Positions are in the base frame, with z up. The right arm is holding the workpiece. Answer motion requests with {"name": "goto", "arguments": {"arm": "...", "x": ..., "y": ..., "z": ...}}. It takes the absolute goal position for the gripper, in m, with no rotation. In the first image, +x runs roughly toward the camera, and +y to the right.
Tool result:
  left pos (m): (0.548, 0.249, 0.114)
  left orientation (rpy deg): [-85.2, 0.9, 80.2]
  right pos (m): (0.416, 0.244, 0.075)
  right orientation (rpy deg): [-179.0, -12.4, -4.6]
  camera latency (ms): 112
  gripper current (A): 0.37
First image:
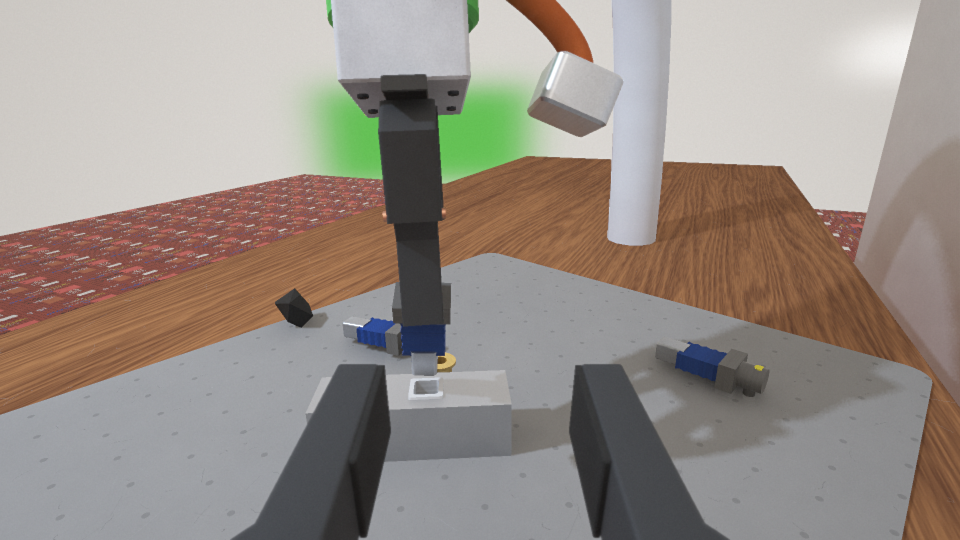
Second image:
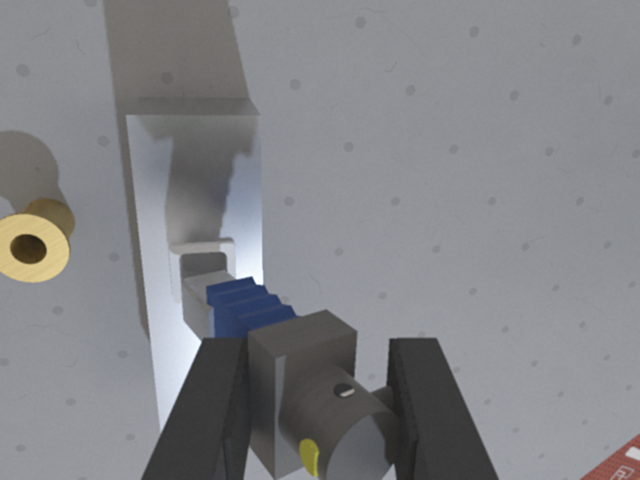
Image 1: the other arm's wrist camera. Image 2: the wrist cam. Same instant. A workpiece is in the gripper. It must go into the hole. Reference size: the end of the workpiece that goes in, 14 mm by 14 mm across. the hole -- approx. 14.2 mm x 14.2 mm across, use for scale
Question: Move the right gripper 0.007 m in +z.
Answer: {"name": "goto", "arguments": {"arm": "right", "x": 0.416, "y": 0.244, "z": 0.082}}
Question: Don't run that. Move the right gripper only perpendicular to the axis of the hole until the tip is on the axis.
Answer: {"name": "goto", "arguments": {"arm": "right", "x": 0.416, "y": 0.244, "z": 0.075}}
